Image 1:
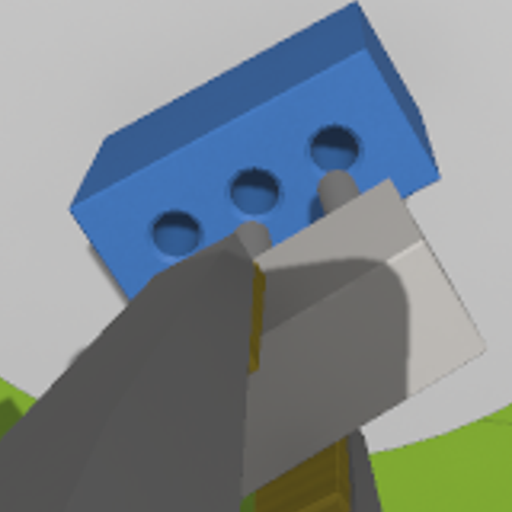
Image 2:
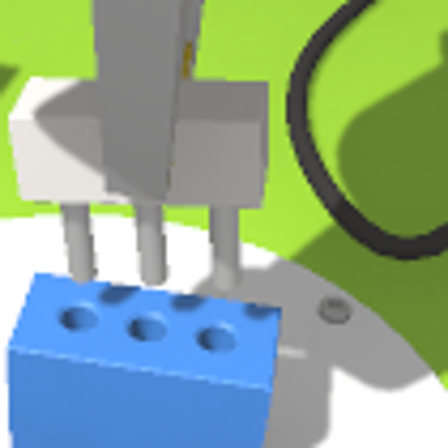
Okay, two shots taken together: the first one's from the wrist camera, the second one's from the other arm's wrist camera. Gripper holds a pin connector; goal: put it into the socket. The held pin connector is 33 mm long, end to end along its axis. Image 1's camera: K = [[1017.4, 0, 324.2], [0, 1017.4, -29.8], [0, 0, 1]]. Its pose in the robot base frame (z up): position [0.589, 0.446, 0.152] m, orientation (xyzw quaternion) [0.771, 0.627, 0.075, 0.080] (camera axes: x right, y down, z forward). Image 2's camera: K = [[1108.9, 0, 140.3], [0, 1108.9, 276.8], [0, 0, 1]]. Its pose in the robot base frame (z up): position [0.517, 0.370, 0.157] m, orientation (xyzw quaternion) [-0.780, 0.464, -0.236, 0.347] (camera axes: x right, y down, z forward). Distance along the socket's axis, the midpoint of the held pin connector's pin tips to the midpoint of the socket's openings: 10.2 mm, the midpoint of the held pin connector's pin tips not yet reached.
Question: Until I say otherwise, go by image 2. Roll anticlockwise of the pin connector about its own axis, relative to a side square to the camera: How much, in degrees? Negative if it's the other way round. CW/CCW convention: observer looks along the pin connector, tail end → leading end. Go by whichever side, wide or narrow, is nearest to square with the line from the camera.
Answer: -12
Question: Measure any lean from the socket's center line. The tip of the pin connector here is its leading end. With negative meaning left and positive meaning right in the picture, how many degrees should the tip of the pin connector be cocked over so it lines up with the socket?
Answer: -7°
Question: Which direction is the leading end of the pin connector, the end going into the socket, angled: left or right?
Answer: right
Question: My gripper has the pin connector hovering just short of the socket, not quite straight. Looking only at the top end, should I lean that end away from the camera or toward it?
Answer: Toward the camera.
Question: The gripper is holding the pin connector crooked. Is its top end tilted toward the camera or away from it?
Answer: away
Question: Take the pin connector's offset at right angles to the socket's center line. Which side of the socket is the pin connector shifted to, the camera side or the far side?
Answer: The far side, 1 mm.
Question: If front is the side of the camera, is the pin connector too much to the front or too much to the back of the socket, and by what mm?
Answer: Too much to the back, 1 mm.
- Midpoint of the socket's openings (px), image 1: (254, 195)
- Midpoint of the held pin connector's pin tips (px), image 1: (251, 239)
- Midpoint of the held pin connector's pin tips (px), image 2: (154, 277)
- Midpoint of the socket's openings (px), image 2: (148, 326)
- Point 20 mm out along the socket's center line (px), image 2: (154, 234)
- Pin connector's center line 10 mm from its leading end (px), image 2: (150, 228)
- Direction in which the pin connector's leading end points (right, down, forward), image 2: [0.07, 0.80, 0.60]
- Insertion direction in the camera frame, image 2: [-0.05, 0.76, 0.65]
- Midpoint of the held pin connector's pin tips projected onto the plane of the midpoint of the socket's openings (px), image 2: (150, 323)
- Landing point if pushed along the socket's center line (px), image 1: (255, 202)
